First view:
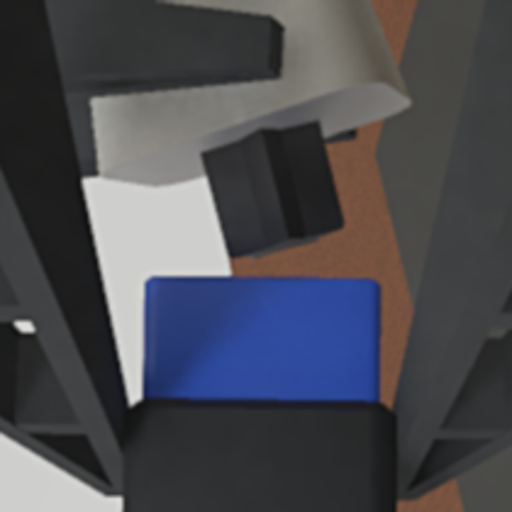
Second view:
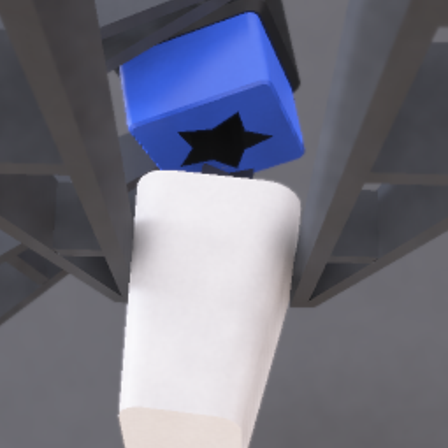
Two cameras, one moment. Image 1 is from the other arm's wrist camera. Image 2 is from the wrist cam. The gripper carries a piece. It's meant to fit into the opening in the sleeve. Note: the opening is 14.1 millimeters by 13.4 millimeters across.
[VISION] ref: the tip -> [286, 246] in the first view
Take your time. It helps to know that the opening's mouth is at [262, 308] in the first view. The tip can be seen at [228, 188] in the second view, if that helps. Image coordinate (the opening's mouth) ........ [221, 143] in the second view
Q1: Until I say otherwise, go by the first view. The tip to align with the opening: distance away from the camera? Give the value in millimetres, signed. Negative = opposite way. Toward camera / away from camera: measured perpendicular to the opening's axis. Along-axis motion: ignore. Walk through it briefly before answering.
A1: The first view: tip at [286, 246], opening at [262, 308]
The second view: tip at [228, 188], opening at [221, 143]
Let g be the gap along the axis, d the offset away from the first view's camera, and s the offset to the right in the first view
s ≈ 2.2 mm
In the first view it looks 5.7 mm out along the axis: 0.96 g - 0.28 d = 5.7
In the second view it looks -0.2 mm across the axis (right is positive): 0.98 d + 0.21 s = -0.2
Solving: g = 5.7 mm, d = -0.7 mm
So: 0.7
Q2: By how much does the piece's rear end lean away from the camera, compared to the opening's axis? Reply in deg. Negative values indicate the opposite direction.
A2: -13
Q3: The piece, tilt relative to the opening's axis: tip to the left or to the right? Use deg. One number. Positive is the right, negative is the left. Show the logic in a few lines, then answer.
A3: Tip at [286, 246]
20 mm back along its center line: [230, 27]
If it were straight, that would be at [288, 38]
The difference has a component of 58.3 px to the left
At about 10.82 px/mm, that's 58.3 / 10.82 = 5.4 mm
Its rear end leans asin(5.4 / 20) = 16° that way, so its tip points to the right
So: 16
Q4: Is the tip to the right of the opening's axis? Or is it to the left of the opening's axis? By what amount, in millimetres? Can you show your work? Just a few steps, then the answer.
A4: Tip at [286, 246], opening at [262, 308]
Gap along the axis ≈ 5.7 mm
Pushed straight in, it lands at [285, 306]
Its miss has a component of 23.4 px to the right
Scale that way ≈ 10.76 px/mm
Offset = 23.4 / 10.76 = 2.2 mm
So: Right, 2.2 mm
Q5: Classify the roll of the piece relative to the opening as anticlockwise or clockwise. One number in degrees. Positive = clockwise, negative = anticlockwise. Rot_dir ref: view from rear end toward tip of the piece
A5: 19
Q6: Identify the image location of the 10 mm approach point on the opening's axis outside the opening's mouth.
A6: [263, 203]
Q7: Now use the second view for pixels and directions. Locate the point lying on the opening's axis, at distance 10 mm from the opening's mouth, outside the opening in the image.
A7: [233, 207]
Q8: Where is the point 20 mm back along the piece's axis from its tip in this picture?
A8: [207, 307]
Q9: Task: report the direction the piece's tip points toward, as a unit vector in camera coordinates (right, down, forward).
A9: [0.14, -0.86, 0.50]
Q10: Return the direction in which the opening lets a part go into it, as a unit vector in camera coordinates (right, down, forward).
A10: [-0.17, -0.93, 0.32]
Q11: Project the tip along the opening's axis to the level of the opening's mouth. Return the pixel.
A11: [222, 152]
